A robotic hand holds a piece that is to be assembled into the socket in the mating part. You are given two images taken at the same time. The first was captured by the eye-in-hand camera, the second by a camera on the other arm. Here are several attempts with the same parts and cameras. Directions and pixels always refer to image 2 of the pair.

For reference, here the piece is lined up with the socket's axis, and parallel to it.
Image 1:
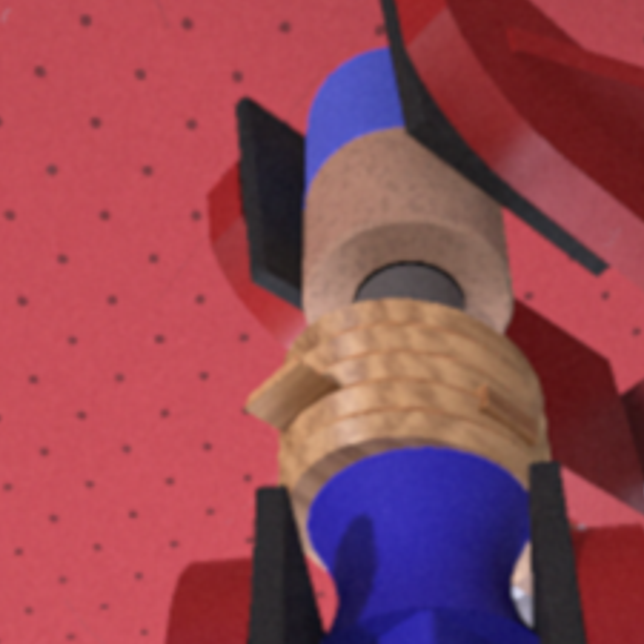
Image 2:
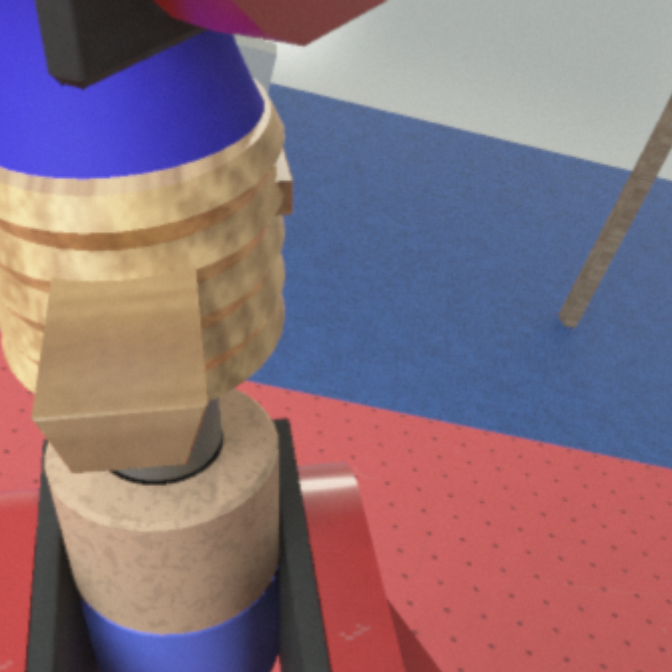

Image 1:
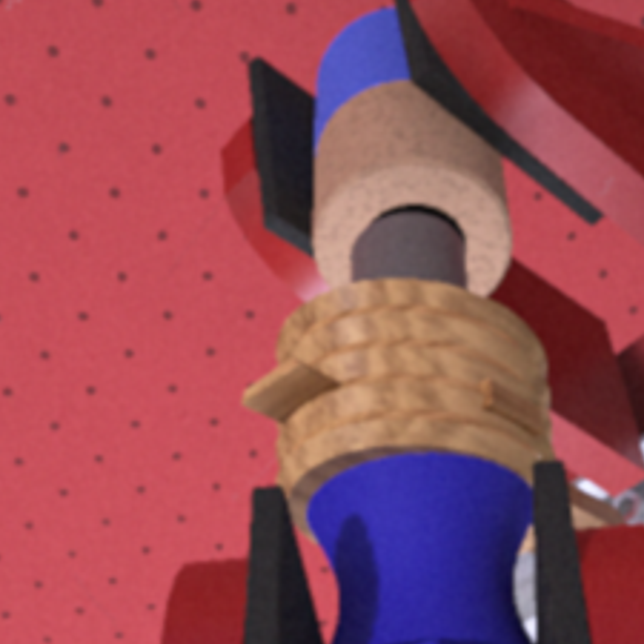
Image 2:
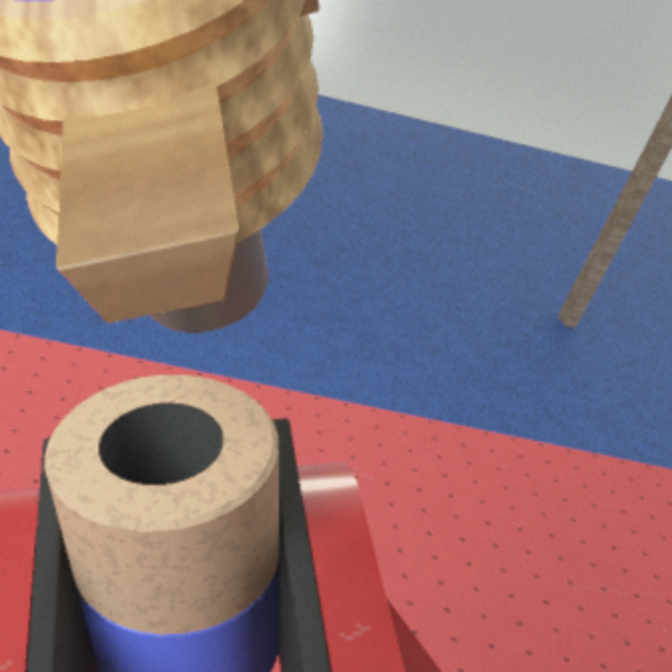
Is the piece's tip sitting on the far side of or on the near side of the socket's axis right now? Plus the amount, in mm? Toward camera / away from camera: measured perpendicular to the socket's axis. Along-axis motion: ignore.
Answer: 4.9 mm to the far side
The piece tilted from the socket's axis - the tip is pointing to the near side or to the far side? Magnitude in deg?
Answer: 8° to the far side
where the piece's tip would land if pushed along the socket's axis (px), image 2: (213, 393)

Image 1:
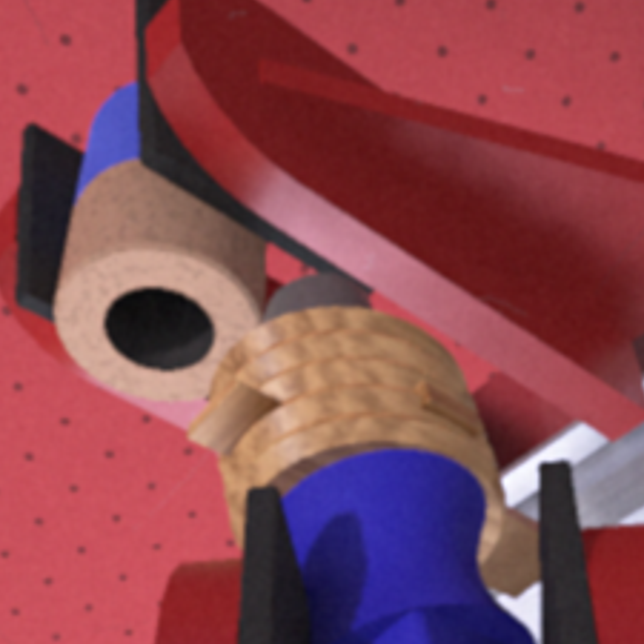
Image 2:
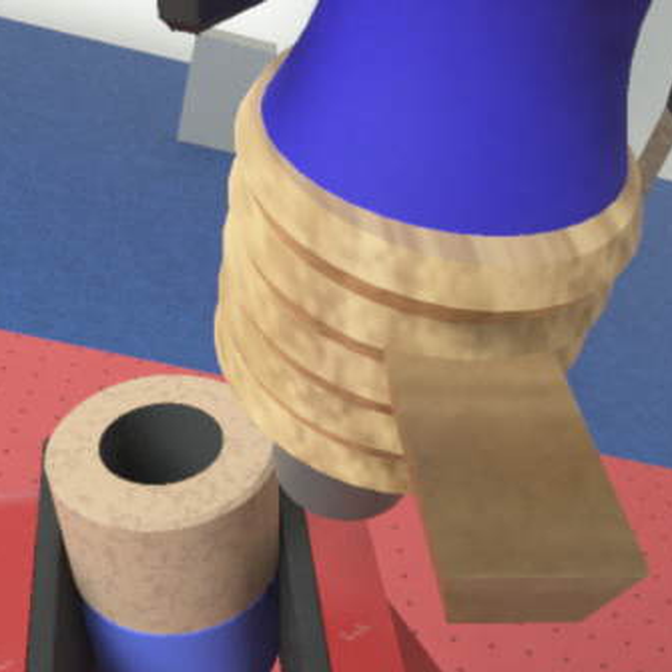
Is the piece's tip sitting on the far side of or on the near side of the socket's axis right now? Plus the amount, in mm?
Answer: 6.5 mm to the near side
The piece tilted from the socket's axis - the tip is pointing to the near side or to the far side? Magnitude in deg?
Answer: 7° to the far side
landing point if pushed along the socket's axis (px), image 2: (338, 498)

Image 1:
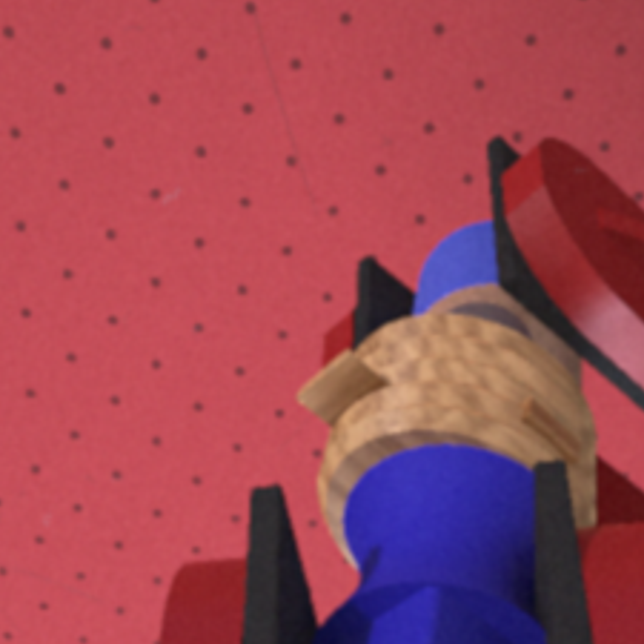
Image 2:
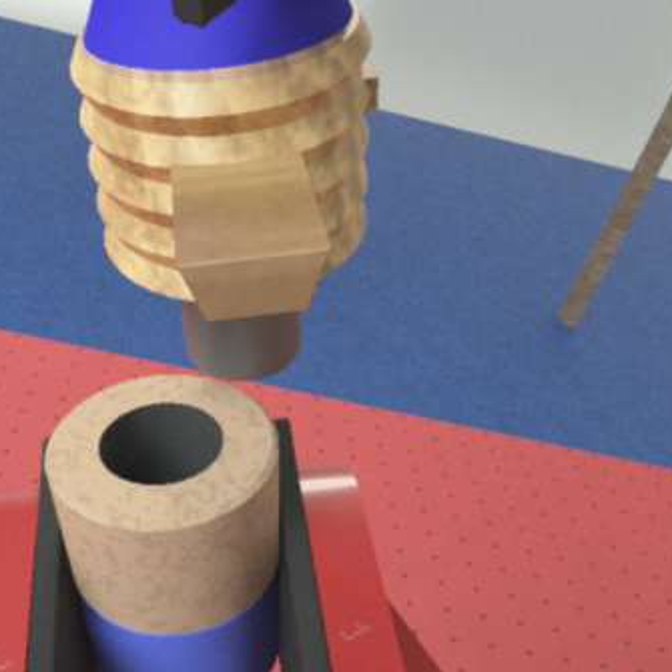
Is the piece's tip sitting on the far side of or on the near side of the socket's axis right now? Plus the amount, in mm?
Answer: 7.9 mm to the far side
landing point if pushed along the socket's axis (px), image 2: (245, 368)

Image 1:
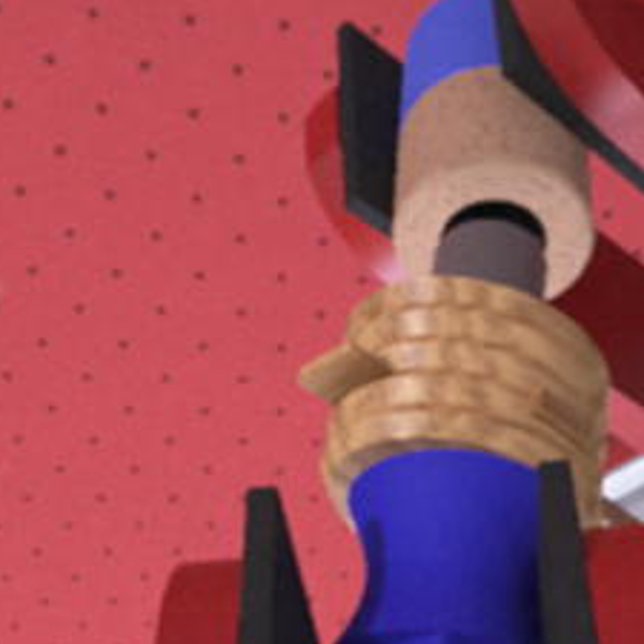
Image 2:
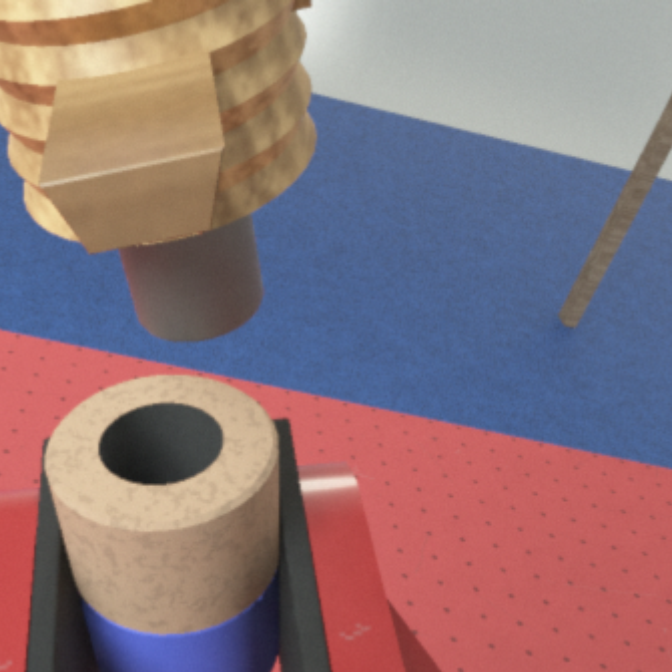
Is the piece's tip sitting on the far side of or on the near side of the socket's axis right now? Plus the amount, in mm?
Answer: 4.1 mm to the far side
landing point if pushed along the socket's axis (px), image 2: (208, 401)

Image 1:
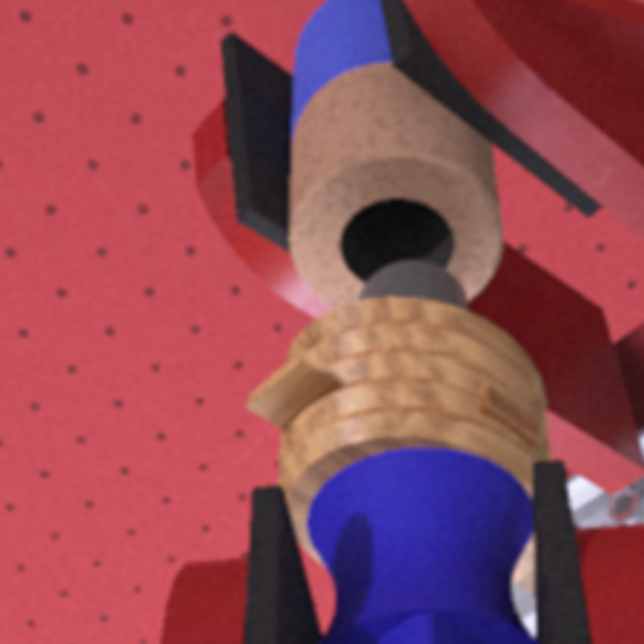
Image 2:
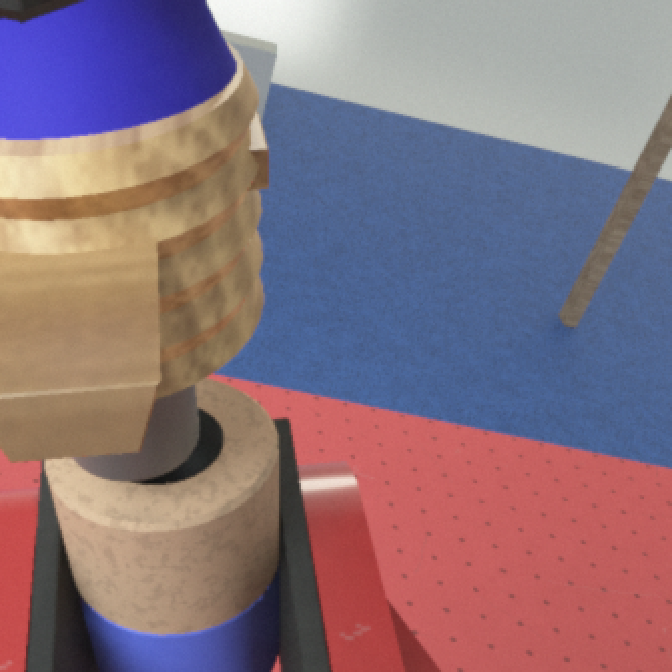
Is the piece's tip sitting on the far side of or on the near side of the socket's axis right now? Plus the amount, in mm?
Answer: 2.9 mm to the near side
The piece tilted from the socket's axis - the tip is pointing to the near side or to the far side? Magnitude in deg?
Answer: 1° to the near side
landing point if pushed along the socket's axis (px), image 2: (139, 472)
